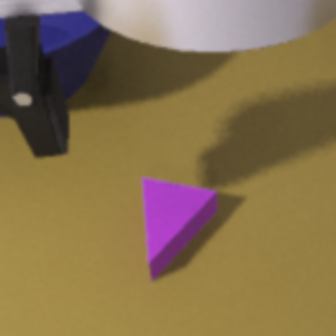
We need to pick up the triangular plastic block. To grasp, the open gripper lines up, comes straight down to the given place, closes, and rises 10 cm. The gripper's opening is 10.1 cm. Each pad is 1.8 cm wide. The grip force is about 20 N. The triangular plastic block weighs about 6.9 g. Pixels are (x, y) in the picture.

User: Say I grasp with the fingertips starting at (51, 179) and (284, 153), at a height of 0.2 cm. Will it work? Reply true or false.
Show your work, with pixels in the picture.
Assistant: Way in: clear.
Between the pads: nothing. They close 0.5 cm to the side of it.
Answer: false
